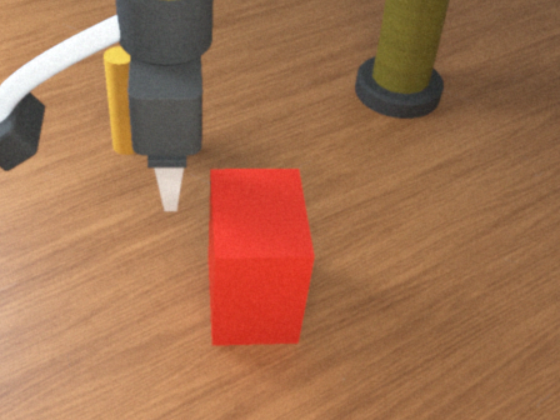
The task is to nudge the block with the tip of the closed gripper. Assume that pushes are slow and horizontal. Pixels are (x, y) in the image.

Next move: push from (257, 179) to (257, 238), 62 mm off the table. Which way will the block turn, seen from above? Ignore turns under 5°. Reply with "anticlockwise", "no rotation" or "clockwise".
no rotation
